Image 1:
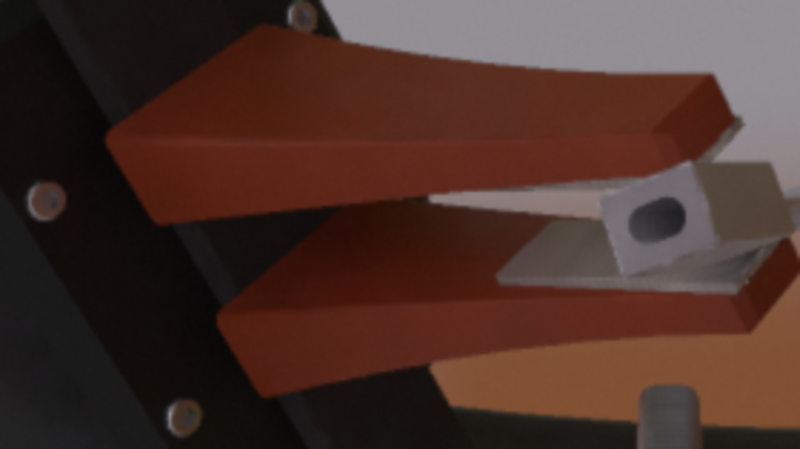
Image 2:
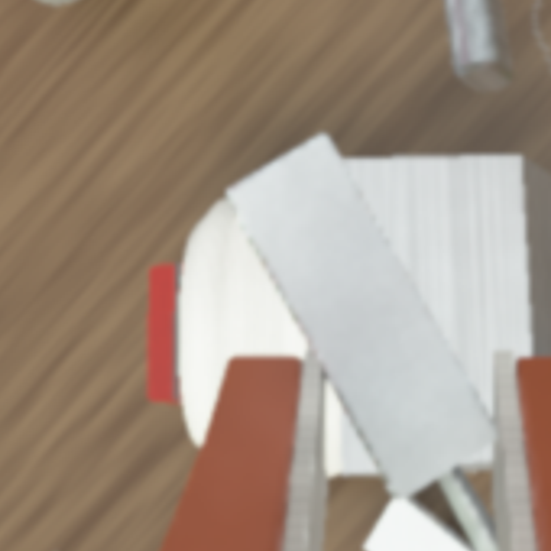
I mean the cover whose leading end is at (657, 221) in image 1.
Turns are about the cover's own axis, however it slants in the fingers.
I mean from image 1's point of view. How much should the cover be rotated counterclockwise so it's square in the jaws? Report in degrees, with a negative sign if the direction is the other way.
-5

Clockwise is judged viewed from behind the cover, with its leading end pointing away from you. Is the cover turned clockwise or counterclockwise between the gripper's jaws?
Clockwise

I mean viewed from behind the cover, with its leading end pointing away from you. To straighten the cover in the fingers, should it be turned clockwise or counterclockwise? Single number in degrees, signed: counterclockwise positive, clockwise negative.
5

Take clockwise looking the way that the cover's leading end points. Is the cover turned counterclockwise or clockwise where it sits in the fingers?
Clockwise
